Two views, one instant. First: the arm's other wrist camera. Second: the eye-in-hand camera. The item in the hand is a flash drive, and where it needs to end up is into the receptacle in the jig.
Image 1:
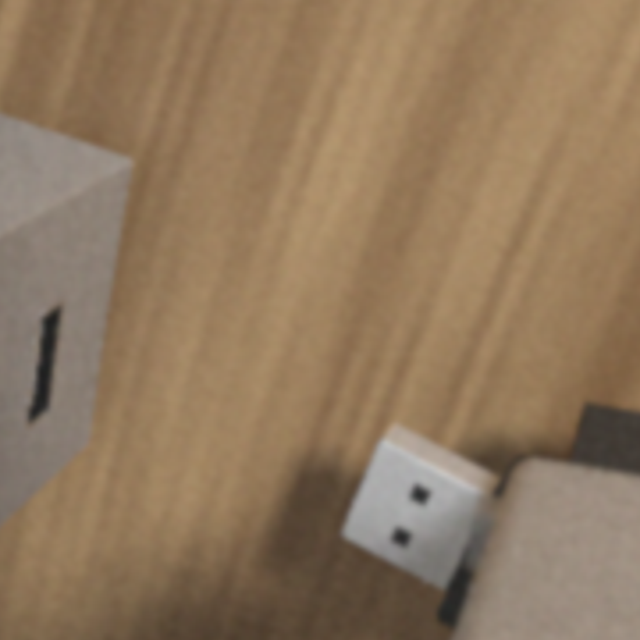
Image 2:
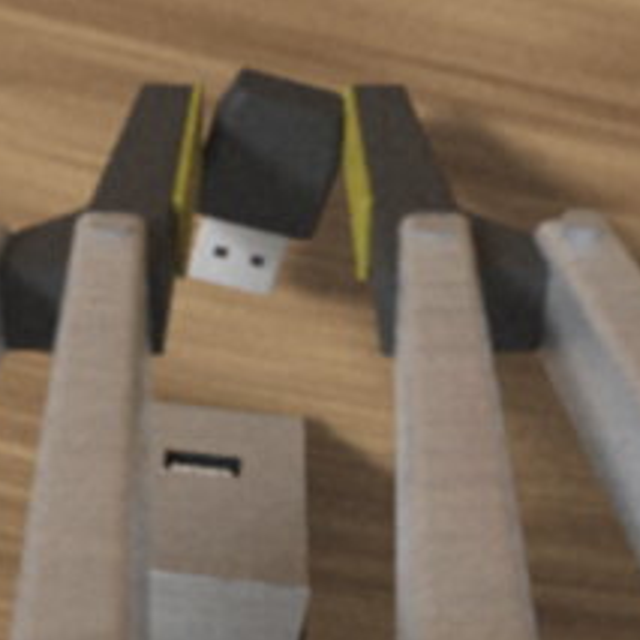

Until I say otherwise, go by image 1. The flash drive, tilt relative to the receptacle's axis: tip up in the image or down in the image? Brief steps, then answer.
Tip at [366, 479]
10 mm back along its center line: [456, 526]
If it were straight, that would be at [462, 511]
The difference has a component of 16.0 px down in the image
At about 10.2 px/mm, that's 16.0 / 10.2 = 1.6 mm
Its tail end leans asin(1.6 / 10) = 9° that way, so its tip points up in the image
Final answer: Up
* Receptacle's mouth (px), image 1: [44, 364]
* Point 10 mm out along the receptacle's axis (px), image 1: [128, 397]
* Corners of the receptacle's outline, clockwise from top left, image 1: [39, 318], [62, 302], [48, 408], [27, 426]
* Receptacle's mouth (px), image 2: [202, 463]
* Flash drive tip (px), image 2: [229, 278]
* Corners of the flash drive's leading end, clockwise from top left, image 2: [190, 259], [269, 279], [268, 297], [187, 277]
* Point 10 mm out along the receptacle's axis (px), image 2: [209, 416]
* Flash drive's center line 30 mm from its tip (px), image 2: [288, 104]
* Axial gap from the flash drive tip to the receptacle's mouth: 35.7 mm
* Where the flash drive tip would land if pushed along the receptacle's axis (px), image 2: [203, 459]
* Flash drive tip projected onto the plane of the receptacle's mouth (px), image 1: [48, 362]
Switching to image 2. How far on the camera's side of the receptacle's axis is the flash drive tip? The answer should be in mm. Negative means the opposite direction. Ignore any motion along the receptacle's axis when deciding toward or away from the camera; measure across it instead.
-0.9
